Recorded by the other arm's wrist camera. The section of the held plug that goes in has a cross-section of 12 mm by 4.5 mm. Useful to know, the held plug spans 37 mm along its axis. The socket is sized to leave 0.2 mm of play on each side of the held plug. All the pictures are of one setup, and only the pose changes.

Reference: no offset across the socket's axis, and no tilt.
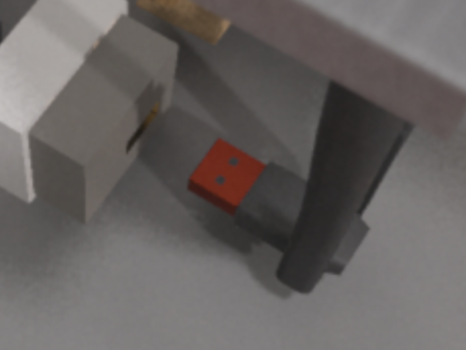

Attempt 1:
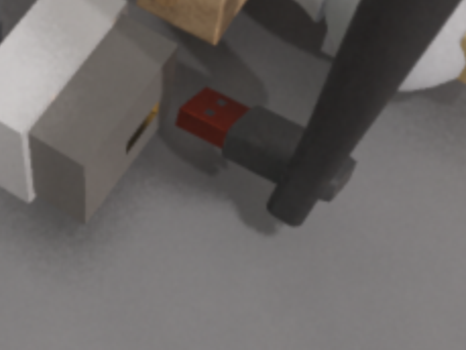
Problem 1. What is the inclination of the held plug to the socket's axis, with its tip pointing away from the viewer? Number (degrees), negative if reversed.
+5
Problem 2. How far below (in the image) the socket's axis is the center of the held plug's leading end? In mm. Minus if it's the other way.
-8.9
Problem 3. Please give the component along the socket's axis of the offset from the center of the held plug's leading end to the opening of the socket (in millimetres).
5.7

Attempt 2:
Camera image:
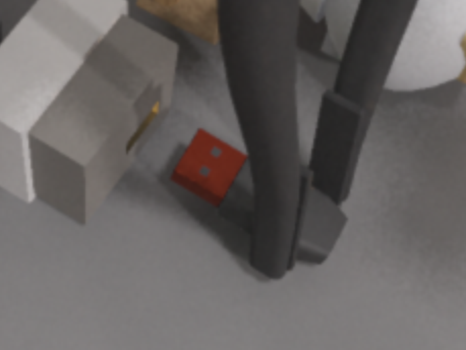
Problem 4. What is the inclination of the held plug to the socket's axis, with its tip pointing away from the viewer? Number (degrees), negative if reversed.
-10
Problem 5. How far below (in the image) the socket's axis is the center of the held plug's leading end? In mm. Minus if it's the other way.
+0.1
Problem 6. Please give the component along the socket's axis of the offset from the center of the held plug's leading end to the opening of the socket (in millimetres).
10.6

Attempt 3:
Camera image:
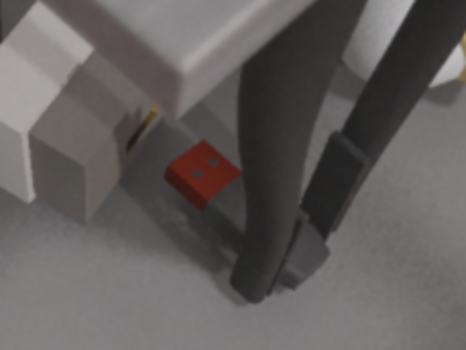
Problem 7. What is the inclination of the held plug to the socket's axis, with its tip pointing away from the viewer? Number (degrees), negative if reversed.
+5
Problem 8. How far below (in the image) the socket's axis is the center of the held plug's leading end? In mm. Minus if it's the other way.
+1.1
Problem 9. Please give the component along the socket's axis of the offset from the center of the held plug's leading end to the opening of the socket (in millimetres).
10.7

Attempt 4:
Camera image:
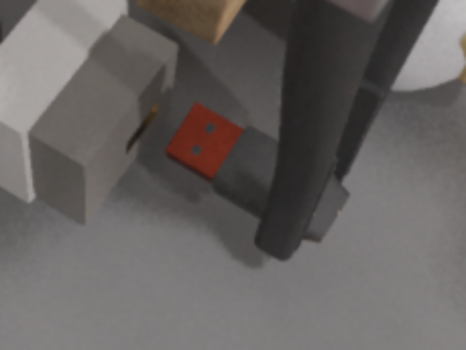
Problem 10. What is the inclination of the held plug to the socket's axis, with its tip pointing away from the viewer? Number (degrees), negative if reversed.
0
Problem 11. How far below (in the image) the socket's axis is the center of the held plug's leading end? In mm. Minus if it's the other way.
-3.7
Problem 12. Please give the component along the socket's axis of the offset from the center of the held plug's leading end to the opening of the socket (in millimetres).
8.1

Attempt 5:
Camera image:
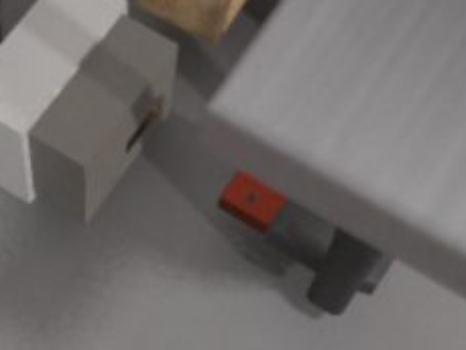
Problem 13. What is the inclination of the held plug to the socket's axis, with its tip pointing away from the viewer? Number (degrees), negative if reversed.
0
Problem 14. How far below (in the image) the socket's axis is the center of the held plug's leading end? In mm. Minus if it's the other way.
0.0
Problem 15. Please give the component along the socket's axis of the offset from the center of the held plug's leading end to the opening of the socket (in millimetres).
22.6

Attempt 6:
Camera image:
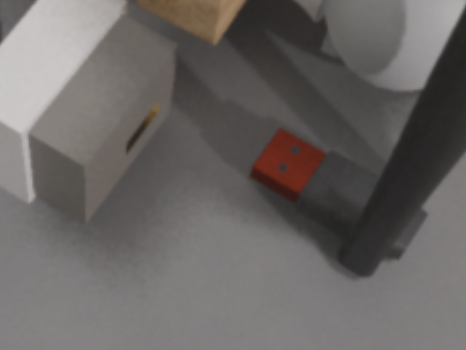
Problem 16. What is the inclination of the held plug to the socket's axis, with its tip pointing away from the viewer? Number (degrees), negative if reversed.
0
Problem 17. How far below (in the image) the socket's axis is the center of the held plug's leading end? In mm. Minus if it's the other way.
-8.3
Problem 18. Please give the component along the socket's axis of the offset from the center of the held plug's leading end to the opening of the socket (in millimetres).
23.6

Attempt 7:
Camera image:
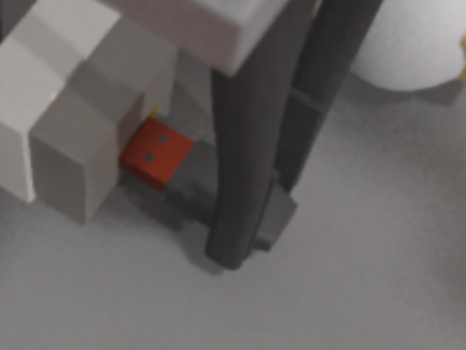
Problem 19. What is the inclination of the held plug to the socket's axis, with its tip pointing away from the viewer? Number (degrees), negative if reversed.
0
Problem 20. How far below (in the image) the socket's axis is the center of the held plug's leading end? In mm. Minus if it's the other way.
+3.3
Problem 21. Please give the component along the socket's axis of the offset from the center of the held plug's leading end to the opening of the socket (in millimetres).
0.2
